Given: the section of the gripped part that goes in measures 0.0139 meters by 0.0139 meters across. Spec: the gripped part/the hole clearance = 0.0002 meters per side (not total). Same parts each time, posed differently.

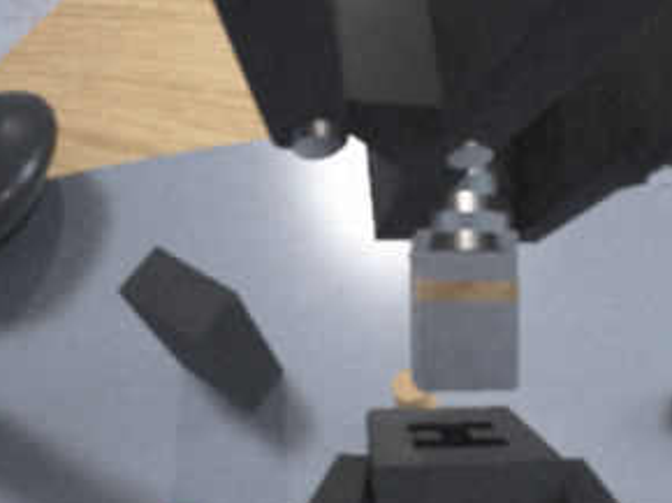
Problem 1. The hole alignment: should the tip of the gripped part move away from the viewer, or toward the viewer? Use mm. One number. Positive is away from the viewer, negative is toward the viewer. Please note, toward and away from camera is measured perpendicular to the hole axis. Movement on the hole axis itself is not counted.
4.9

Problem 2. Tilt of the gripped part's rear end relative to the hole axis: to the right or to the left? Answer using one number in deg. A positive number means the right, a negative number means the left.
-2

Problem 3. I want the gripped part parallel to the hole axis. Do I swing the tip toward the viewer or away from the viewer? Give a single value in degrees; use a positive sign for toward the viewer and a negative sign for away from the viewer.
-6

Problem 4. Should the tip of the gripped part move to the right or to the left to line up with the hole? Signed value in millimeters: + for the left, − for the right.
0.8
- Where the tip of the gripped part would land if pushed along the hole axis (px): (460, 443)

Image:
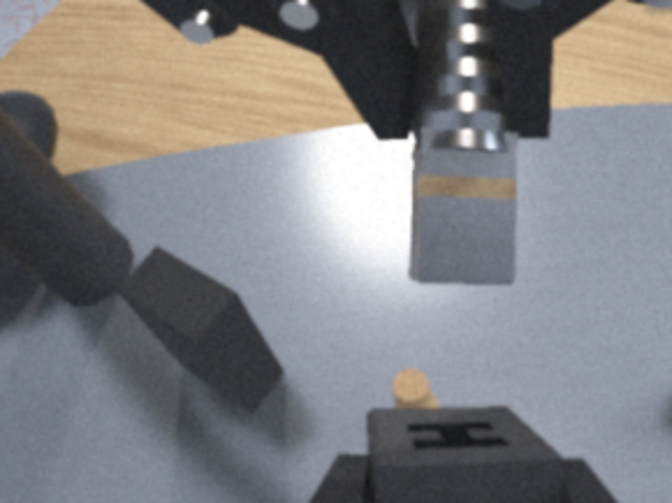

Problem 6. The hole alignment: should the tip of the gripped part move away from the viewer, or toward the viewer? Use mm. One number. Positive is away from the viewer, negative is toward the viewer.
0.1

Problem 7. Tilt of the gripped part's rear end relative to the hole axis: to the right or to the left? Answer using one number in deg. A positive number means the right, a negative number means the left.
0

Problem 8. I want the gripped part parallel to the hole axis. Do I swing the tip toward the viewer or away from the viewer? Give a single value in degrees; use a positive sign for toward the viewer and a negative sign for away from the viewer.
0

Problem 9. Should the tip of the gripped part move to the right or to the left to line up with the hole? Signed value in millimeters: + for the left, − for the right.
0.0
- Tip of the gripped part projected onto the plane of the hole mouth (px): (455, 434)
